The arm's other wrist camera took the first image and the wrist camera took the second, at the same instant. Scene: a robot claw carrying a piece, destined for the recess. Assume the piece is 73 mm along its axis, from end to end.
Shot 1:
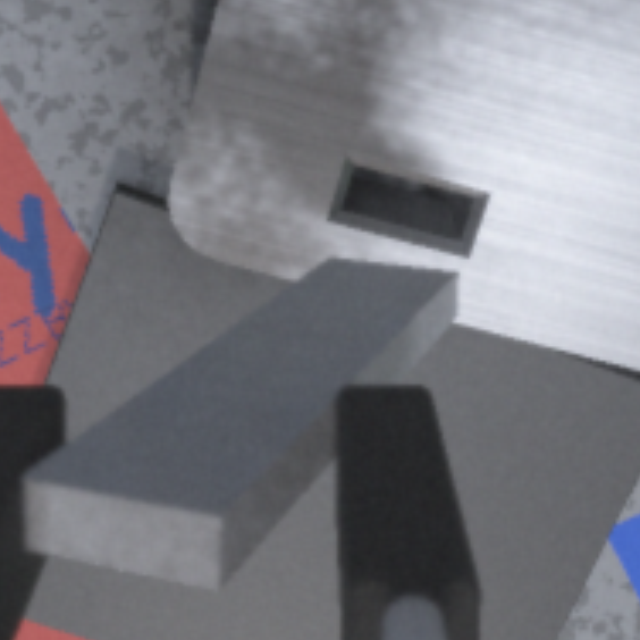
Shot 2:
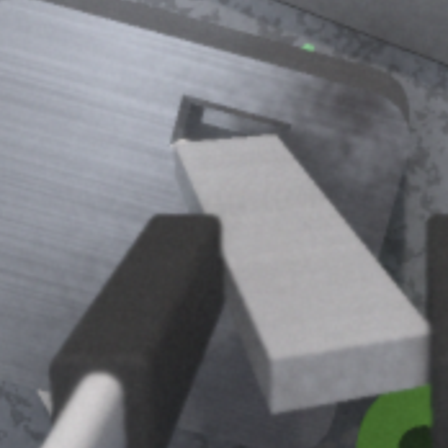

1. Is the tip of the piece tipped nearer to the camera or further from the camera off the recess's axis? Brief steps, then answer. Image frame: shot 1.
Tip at (392, 286)
50 mm back along its center line: (236, 426)
If it were straight, that would be at (427, 498)
The difference has a component of 86.1 px nearer to the camera
At about 9.86 px/mm, that's 86.1 / 9.86 = 8.7 mm
Its tail end leans asin(8.7 / 50) = 10° that way, so its tip points further from the camera
Final answer: further
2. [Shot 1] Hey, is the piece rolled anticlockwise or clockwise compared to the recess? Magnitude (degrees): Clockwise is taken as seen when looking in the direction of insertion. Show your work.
Across its tip, its midline runs from (329, 278) to (458, 294)
Matched to the recess, that would run from (332, 261) to (455, 311)
So it's rolled about 16° anticlockwise
Final answer: 16° anticlockwise
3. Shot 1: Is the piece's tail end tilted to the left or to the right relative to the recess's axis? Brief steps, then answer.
Tip at (392, 286)
50 mm back along its center line: (236, 426)
If it were straight, that would be at (427, 498)
The difference has a component of 174.7 px to the left
At about 10.93 px/mm, that's 174.7 / 10.93 = 16.0 mm
Its tail end leans asin(16.0 / 50) = 19° that way, so its tip points to the right
Final answer: left
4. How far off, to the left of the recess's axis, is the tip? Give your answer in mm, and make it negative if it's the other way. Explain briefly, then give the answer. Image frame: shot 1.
Tip at (392, 286), recess at (408, 207)
Gap along the axis ≈ 26.3 mm
Pushed straight in, it lands at (381, 217)
Its miss has a component of 28.6 px to the left
Scale that way ≈ 6.81 px/mm
Offset = 28.6 / 6.81 = 4.2 mm
Final answer: +4.2
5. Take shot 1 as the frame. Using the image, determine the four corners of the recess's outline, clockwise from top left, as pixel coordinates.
(354, 168), (476, 200), (461, 245), (340, 213)
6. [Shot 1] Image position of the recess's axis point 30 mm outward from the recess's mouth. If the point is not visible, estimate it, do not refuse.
(426, 285)
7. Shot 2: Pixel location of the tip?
(225, 155)
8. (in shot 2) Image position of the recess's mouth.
(230, 135)
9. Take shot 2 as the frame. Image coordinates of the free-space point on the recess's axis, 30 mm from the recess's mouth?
(197, 169)
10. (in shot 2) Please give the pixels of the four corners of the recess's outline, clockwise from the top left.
(189, 104), (280, 130), (271, 165), (179, 140)
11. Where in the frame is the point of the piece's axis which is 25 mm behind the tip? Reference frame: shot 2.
(256, 207)
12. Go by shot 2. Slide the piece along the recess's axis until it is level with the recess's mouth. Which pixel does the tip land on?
(250, 127)
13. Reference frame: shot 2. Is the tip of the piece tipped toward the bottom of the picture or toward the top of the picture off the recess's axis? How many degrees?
6° up
